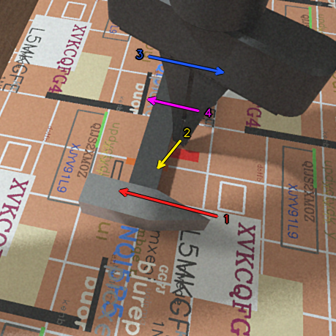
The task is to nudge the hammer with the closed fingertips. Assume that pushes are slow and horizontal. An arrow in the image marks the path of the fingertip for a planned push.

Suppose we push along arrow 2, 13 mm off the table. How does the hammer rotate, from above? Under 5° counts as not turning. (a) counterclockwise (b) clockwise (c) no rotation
a
